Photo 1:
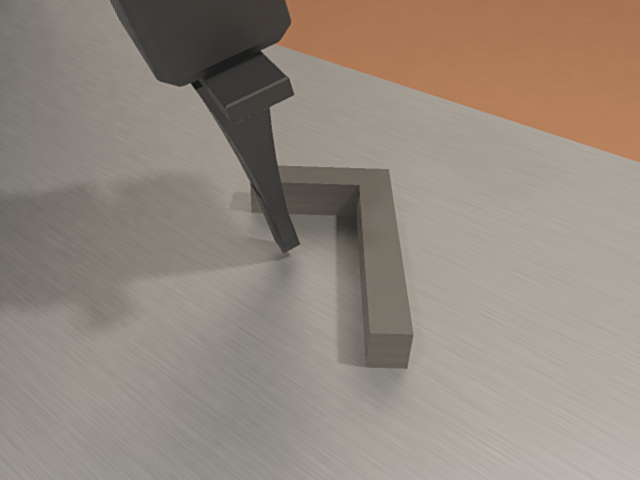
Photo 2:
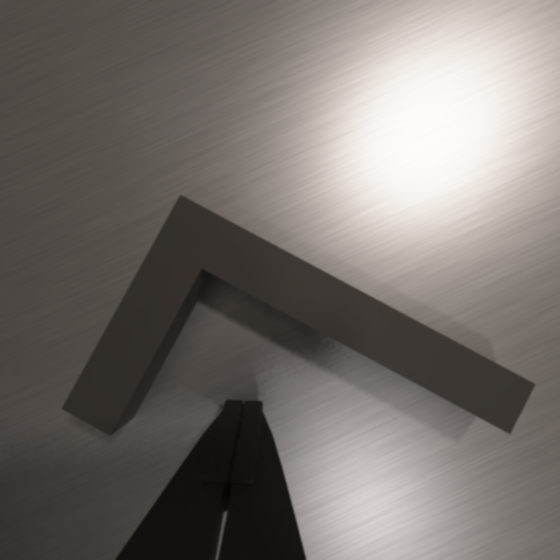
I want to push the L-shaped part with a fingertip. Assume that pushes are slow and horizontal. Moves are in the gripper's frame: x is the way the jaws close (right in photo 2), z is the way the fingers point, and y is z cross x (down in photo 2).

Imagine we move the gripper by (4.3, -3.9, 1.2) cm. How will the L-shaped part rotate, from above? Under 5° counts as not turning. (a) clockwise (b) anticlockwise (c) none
b
